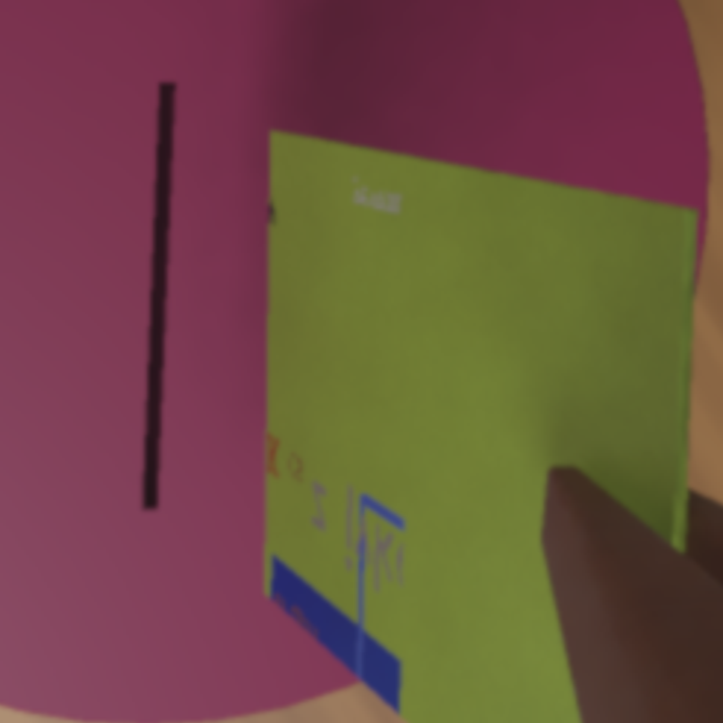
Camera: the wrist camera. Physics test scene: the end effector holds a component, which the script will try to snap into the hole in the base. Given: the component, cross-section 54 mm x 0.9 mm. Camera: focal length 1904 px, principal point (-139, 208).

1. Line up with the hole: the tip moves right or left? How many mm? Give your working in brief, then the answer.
Tip at (270, 364), hole at (158, 301)
Gap along the axis ≈ 18.4 mm
Pushed straight in, it lands at (235, 319)
Its miss has a component of 77.8 px right
Scale that way ≈ 7.98 px/mm
Offset = 77.8 / 7.98 = 9.7 mm
=> Left, 9.7 mm
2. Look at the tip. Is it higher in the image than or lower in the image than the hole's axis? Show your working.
Tip at (270, 364), hole at (158, 301)
Gap along the axis ≈ 18.4 mm
Pushed straight in, it lands at (235, 319)
Its miss has a component of 19.1 px down in the image
Scale that way ≈ 7.73 px/mm
Offset = 19.1 / 7.73 = 2.5 mm
=> Lower
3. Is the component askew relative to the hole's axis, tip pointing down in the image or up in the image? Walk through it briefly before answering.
Tip at (270, 364)
50 mm back along its center line: (458, 467)
If it were straight, that would be at (404, 534)
The difference has a component of 63.3 px up in the image
At about 10.52 px/mm, that's 63.3 / 10.52 = 6.0 mm
Its tail end leans asin(6.0 / 50) = 7° that way, so its tip points down in the image
=> Down
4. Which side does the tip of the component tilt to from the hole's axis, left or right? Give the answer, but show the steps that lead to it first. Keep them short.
Tip at (270, 364)
50 mm back along its center line: (458, 467)
If it were straight, that would be at (404, 534)
The difference has a component of 52.1 px right
At about 11.06 px/mm, that's 52.1 / 11.06 = 4.7 mm
Its tail end leans asin(4.7 / 50) = 5° that way, so its tip points left
=> Left
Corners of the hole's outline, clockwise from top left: (158, 84), (175, 84), (157, 507), (141, 507)
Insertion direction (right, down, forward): [-0.03, -0.22, 0.97]
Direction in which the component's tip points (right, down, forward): [-0.12, -0.10, 0.99]
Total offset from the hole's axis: 10.1 mm
